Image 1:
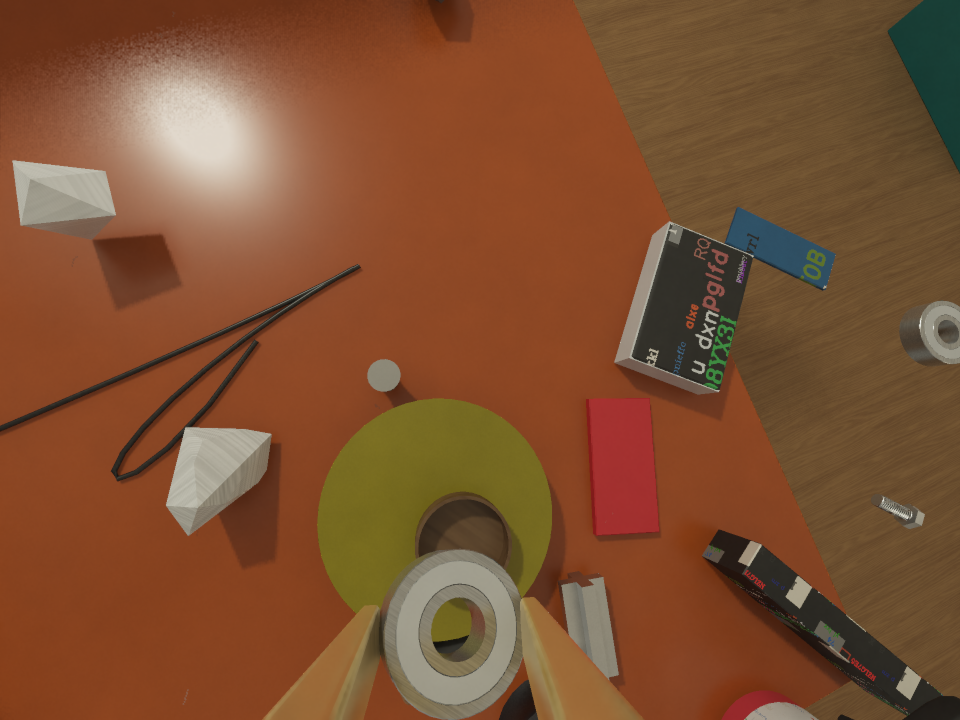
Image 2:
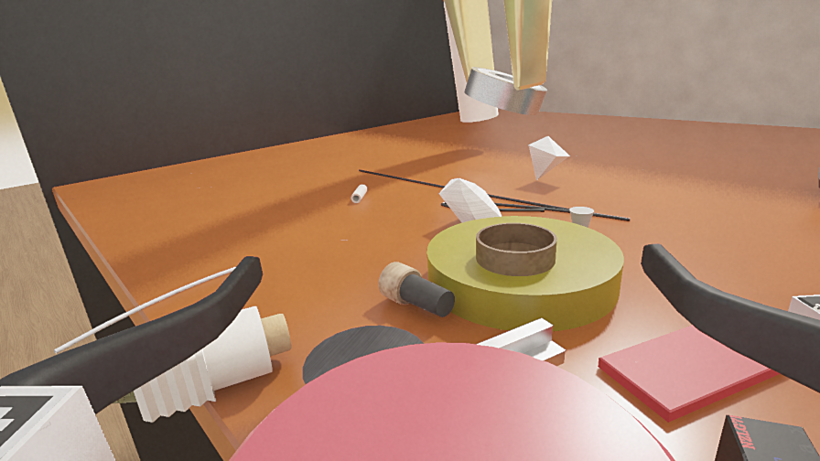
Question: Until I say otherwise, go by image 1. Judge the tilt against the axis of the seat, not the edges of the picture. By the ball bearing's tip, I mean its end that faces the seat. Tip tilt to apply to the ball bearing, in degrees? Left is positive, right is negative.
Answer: -11.2°
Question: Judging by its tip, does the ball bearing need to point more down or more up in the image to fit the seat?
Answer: up
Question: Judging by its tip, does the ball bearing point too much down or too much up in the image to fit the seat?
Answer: down
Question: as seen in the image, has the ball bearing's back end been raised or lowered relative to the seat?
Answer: it's been raised.
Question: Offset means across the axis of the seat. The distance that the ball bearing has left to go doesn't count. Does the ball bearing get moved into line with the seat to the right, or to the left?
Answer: right
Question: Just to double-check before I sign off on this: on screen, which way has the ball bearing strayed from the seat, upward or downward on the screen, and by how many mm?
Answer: Downward, 3.8 mm
